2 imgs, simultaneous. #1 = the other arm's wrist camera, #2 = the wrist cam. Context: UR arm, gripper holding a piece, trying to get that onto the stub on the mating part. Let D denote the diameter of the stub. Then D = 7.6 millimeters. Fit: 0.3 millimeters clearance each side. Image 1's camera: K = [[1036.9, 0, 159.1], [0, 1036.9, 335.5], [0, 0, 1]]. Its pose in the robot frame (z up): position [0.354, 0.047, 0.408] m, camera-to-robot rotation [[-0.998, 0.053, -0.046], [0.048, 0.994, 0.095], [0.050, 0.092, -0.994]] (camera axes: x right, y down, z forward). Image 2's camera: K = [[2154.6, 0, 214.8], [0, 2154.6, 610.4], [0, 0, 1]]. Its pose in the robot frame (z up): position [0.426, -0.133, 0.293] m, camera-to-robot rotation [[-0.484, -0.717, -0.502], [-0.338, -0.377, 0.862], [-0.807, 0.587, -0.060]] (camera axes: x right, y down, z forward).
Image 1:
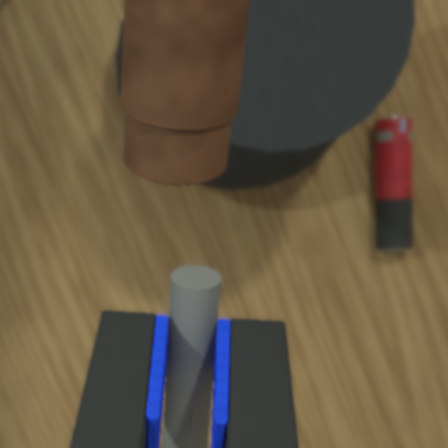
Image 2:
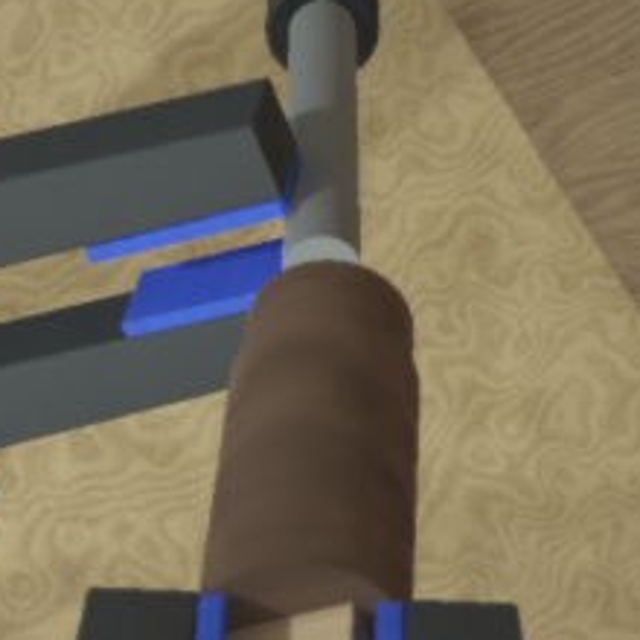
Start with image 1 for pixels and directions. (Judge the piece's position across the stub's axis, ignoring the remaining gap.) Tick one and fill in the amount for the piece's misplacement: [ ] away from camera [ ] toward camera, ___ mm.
Away from camera, 2.3 mm

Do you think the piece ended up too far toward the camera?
No

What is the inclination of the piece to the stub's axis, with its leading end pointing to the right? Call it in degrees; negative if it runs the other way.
-1

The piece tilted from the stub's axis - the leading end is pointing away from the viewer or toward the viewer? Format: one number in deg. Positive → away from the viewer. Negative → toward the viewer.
4

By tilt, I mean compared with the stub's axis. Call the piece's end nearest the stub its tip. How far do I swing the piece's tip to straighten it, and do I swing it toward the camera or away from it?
4°, toward the camera
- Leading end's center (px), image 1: [174, 161]
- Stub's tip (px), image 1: [195, 277]
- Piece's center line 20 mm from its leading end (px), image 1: [185, 23]
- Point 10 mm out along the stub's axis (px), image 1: [199, 216]
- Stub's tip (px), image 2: [321, 271]
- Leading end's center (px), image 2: [329, 328]
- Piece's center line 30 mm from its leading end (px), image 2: [309, 553]
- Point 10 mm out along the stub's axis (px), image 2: [321, 328]
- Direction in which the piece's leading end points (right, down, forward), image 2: [0.09, -0.68, 0.73]
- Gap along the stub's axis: 17.3 mm
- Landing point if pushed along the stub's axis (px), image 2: [329, 229]
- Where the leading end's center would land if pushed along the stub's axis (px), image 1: [169, 268]
